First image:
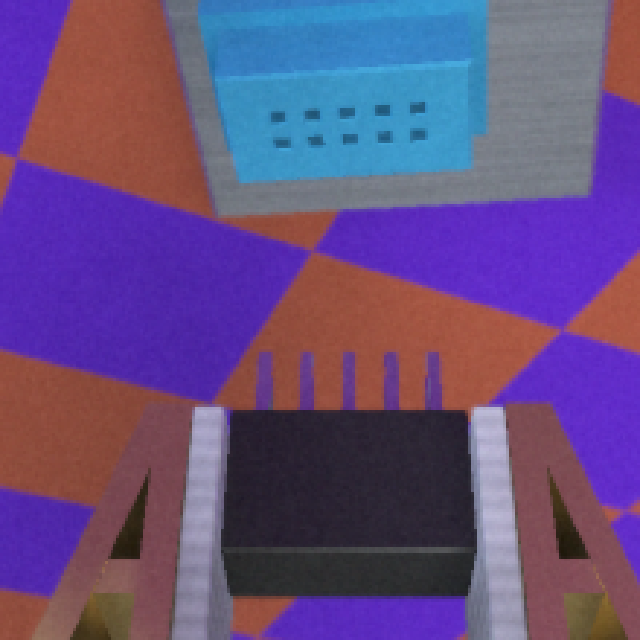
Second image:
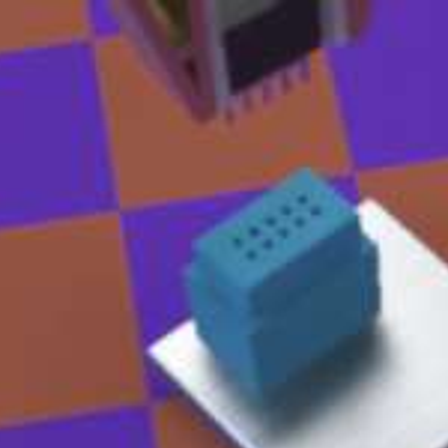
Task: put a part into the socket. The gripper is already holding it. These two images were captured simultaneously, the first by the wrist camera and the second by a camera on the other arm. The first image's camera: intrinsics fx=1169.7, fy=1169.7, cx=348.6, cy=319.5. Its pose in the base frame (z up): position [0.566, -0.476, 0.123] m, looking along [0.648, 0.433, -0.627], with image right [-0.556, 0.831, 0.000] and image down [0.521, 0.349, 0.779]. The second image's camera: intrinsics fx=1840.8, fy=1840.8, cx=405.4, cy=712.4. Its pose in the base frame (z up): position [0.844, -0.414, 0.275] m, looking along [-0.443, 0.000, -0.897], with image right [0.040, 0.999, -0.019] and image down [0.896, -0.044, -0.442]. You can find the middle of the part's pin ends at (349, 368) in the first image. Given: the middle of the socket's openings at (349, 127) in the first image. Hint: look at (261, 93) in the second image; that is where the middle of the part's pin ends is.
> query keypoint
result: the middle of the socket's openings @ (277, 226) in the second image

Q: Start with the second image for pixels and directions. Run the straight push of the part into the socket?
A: No. Roll the part 4.9° anticlockwise, as seen from its back end. Then push it straight in.

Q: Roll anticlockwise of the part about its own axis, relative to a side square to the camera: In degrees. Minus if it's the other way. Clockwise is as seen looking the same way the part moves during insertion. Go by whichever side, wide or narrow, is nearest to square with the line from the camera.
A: +29.0
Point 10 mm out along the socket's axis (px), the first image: (349, 198)
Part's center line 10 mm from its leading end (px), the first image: (349, 469)
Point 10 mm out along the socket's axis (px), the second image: (272, 185)
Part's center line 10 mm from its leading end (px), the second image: (255, 43)
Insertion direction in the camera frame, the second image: [0.02, 0.44, 0.90]
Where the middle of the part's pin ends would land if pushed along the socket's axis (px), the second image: (277, 226)
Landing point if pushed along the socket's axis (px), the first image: (349, 127)
